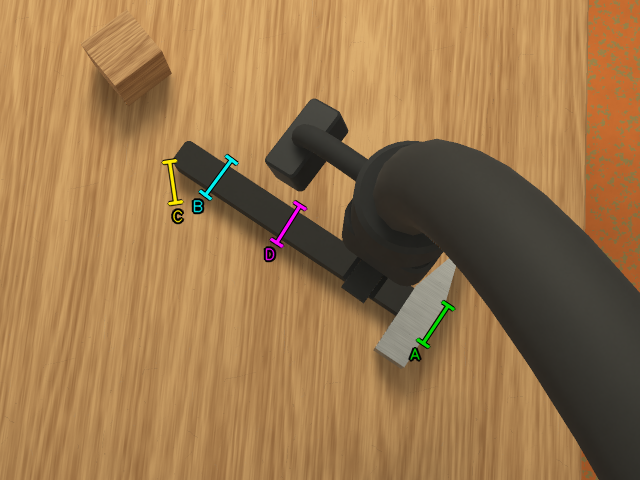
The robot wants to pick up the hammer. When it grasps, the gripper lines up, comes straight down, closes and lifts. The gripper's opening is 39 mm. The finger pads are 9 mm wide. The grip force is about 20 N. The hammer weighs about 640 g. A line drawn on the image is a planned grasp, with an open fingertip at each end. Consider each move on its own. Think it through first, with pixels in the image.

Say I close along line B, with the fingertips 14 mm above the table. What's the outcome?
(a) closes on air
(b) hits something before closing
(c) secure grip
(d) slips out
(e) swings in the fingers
Open fingertips: (205, 195) and (231, 159)
Way in: clear.
The fingers overlap it by 8 mm from their tips.
Width at the pads: 25 mm
Once gripped, the pads press on it head-on.
Weight: about 640 g
Center of mass: (401, 303), 194 mm horizontally from the middle of where it's gripped
That's more twist than the pads can resist.
Answer: e

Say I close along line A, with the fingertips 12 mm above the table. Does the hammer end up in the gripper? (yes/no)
Open fingertips: (423, 343) and (448, 305)
Way in: a finger hits the hammer at (421, 339).
Answer: no
